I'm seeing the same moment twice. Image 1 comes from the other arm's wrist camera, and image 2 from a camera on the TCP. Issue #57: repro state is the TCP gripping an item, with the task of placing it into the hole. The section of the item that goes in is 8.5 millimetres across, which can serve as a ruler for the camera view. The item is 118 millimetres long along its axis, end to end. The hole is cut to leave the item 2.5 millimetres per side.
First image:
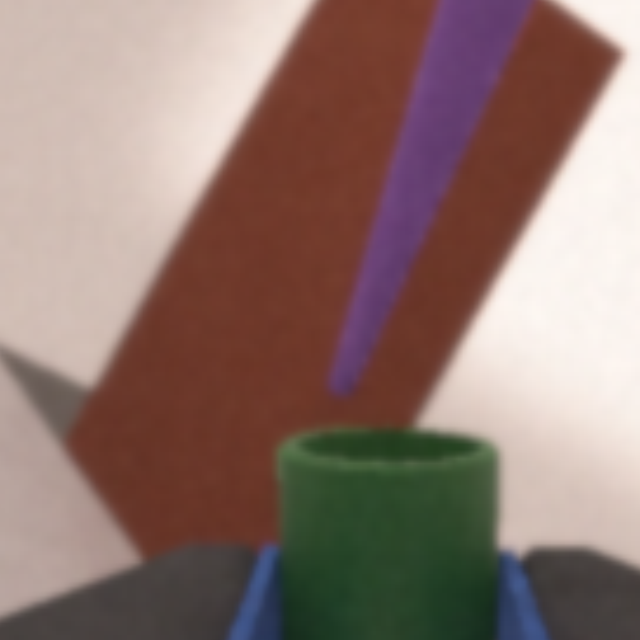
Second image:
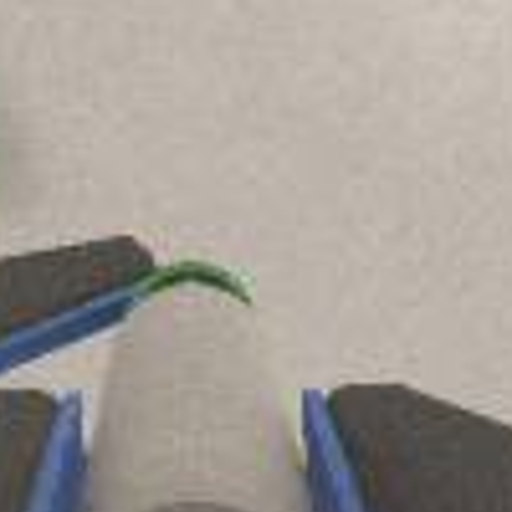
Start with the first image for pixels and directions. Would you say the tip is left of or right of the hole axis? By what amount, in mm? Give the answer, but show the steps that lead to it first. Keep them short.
Tip at (340, 390), hole at (390, 444)
Gap along the axis ≈ 3.7 mm
Pushed straight in, it lands at (339, 440)
Its miss has a component of 50.1 px left
Scale that way ≈ 13.71 px/mm
Offset = 50.1 / 13.71 = 3.7 mm
Final answer: left, 3.7 mm
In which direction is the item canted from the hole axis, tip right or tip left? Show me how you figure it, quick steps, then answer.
Tip at (340, 390)
20 mm back along its center line: (434, 135)
If it were straight, that would be at (342, 115)
The difference has a component of 92.4 px right
At about 14.02 px/mm, that's 92.4 / 14.02 = 6.6 mm
Its back end leans asin(6.6 / 20) = 19° that way, so its tip points left
Final answer: left
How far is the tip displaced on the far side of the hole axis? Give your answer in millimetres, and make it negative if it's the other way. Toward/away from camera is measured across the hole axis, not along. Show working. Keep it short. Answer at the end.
Tip at (340, 390), hole at (390, 444)
Gap along the axis ≈ 3.7 mm
Pushed straight in, it lands at (339, 440)
Its miss has a component of 4.2 px away from the camera
Scale that way ≈ 2.44 px/mm
Offset = 4.2 / 2.44 = 1.7 mm
Final answer: 1.7
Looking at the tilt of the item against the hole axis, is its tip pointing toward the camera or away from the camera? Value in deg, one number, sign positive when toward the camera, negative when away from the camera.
-10
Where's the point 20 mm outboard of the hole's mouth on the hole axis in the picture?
(392, 167)
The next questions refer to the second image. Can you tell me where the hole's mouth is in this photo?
(190, 324)
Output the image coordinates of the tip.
(190, 285)
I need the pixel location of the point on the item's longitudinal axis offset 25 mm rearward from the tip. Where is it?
(191, 320)
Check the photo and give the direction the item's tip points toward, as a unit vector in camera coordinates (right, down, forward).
[-0.04, -0.01, 1.00]
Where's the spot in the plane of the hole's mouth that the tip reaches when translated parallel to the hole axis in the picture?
(190, 292)
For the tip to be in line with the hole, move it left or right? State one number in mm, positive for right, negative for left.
0.1
